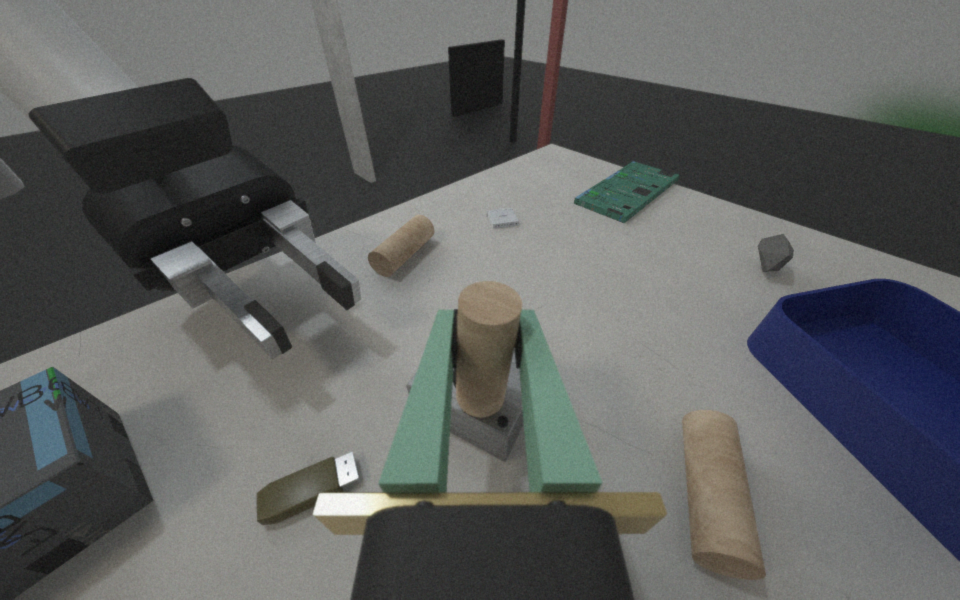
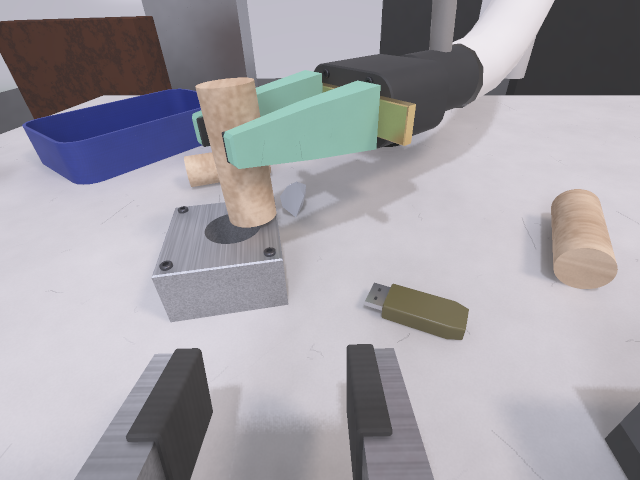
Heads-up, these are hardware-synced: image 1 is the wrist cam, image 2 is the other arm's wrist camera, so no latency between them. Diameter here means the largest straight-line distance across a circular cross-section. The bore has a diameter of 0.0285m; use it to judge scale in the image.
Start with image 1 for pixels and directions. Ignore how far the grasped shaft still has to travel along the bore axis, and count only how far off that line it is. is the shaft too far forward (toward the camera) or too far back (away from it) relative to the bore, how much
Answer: too far forward, 13 mm
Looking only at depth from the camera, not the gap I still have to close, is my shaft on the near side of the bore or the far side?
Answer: It's on the near side.
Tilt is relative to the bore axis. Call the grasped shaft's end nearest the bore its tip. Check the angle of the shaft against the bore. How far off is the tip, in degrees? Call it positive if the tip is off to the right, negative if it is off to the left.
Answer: -3°
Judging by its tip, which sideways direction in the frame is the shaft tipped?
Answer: Left
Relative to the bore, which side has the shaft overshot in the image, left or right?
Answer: Right
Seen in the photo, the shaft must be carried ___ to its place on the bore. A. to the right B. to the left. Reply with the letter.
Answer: B
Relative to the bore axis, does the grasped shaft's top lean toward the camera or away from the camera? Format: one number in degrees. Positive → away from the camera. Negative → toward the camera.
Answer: 1
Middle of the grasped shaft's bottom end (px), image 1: (480, 394)
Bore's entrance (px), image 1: (478, 376)
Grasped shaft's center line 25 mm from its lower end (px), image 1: (483, 365)
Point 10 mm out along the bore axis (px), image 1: (478, 364)
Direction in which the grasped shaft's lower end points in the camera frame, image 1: [-0.06, 0.73, 0.68]
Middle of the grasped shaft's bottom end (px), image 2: (253, 215)
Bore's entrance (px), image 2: (233, 227)
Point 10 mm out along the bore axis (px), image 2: (229, 210)
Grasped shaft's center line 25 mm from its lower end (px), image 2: (243, 171)
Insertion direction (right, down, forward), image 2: [0.03, 0.81, 0.58]
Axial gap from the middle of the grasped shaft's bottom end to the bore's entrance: 2 mm
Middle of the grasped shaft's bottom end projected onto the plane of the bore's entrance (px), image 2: (253, 217)
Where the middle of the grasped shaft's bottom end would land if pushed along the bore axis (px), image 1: (480, 396)
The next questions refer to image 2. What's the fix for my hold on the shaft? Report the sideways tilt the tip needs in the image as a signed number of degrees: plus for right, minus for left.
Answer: -2°
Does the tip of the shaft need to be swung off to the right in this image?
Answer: No.
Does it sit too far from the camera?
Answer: Yes.
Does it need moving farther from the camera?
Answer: No.
